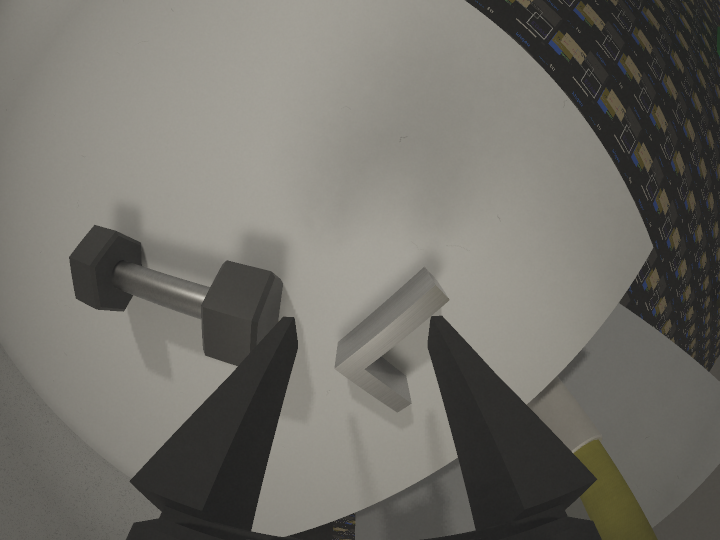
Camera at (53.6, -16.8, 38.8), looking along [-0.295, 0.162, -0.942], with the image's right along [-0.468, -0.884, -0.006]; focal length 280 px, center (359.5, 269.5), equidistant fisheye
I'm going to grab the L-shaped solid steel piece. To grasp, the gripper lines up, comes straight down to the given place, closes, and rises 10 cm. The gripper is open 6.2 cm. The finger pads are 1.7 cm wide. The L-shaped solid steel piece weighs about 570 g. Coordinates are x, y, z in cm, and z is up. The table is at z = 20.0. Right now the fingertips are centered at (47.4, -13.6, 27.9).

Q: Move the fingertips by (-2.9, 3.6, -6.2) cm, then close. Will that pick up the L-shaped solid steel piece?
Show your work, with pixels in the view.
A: Open fingertips: (295, 334) and (379, 335)
Their height above the table: 1.7 cm
Way in: a finger hits the L-shaped solid steel piece at (381, 340).
Answer: No

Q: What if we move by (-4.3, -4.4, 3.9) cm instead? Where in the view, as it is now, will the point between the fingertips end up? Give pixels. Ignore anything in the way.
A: (504, 410)

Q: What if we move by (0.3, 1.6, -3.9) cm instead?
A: (336, 302)

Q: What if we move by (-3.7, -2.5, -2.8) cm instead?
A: (428, 335)

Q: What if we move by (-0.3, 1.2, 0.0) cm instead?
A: (342, 346)

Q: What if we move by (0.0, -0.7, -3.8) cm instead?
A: (373, 292)

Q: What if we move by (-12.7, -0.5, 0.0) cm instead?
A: (451, 454)
